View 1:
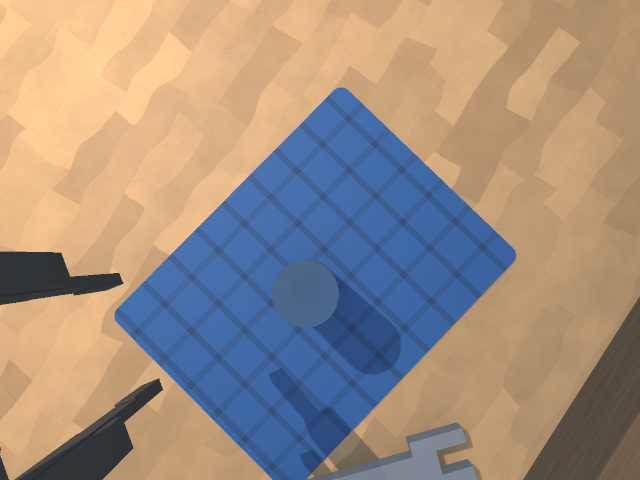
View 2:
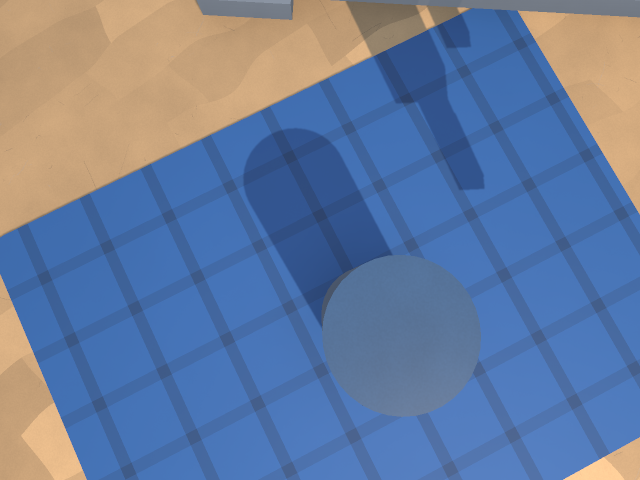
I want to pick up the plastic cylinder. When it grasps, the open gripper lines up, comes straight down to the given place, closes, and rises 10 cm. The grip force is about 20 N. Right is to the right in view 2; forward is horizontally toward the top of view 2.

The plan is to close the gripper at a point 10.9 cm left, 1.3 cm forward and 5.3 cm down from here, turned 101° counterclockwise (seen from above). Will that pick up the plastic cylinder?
No.
